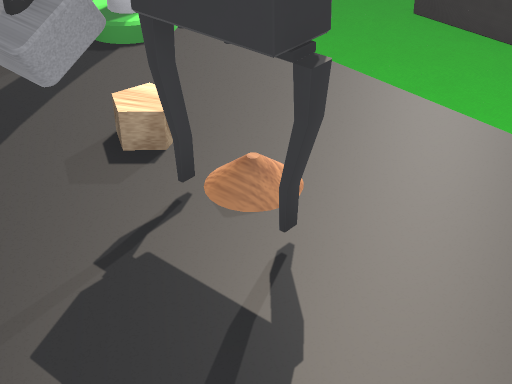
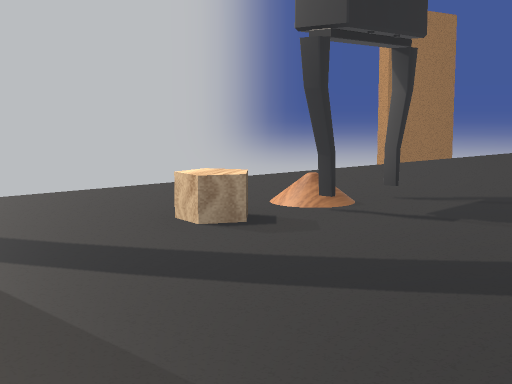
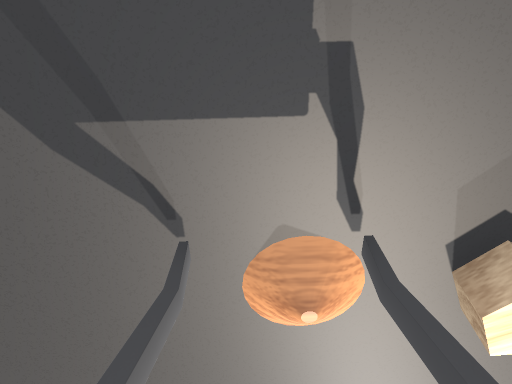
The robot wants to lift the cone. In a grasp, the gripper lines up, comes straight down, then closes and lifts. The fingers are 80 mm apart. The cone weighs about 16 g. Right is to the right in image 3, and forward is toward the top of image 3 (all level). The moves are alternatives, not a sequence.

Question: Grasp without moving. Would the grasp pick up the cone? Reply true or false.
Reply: false

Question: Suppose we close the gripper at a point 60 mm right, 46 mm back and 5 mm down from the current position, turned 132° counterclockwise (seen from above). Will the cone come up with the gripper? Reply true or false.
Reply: false

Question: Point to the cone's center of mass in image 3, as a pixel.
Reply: (305, 293)

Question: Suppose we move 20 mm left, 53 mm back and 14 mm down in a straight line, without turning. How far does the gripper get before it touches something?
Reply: About 16 mm
